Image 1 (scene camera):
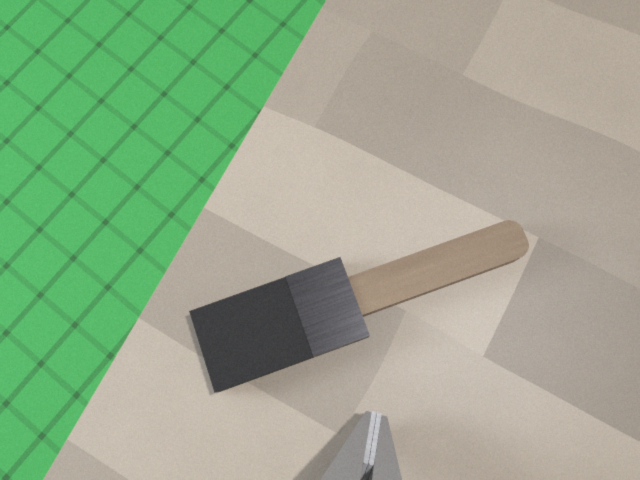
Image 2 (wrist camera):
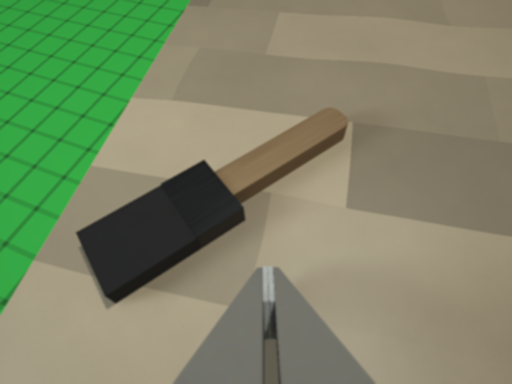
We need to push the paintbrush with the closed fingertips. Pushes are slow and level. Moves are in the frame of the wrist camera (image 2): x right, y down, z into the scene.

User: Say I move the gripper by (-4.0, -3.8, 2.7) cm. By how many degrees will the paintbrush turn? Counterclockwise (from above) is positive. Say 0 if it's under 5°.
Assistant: -21

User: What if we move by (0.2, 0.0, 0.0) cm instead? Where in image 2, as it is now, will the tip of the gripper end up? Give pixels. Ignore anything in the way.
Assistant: (272, 283)
